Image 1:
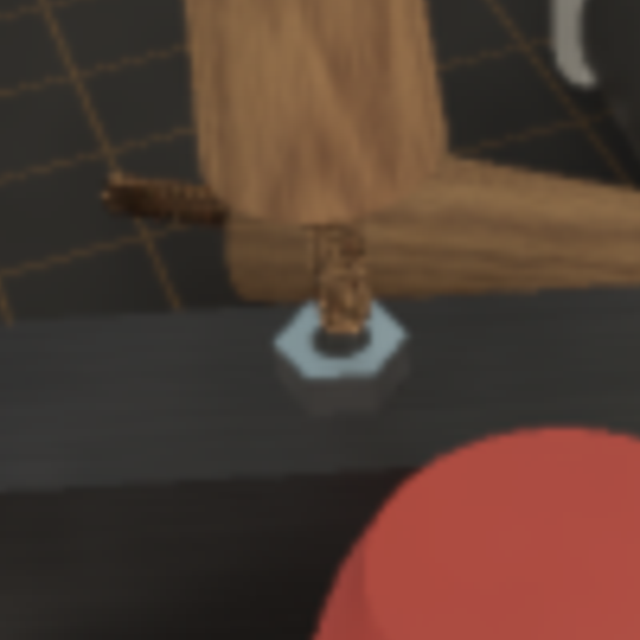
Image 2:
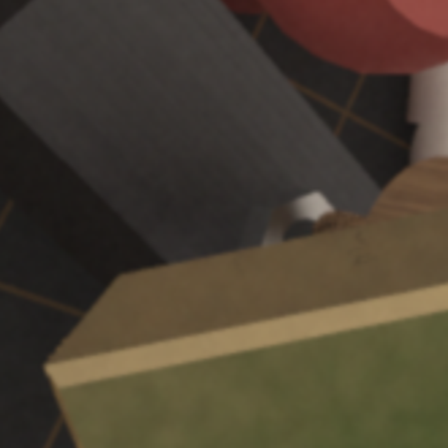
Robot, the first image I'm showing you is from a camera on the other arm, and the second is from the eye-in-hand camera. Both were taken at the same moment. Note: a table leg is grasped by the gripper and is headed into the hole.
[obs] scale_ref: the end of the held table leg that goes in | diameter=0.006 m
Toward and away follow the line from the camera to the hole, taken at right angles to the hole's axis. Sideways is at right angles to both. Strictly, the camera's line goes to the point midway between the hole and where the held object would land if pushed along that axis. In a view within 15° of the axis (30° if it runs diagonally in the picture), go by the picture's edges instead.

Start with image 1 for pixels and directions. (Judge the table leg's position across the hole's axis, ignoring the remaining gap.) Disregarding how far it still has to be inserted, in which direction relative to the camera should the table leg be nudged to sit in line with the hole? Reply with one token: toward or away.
away
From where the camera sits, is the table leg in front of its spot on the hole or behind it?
in front
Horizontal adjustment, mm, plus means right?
-0.8 mm
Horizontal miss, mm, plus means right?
0.8 mm
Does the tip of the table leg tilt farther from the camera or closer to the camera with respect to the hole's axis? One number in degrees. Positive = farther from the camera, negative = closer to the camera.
1
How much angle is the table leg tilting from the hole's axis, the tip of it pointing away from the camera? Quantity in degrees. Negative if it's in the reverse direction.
1
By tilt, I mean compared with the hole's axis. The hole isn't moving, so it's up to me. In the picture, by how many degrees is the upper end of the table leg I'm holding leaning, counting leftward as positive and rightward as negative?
2°
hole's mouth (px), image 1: [340, 338]
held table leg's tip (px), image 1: [345, 316]
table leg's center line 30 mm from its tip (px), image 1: [315, 92]
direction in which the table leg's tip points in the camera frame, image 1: [-0.02, 0.76, 0.65]
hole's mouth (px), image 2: [303, 242]
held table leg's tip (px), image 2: [328, 231]
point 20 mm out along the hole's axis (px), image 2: [387, 264]
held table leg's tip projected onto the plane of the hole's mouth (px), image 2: [309, 226]
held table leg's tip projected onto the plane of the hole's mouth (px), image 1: [349, 350]
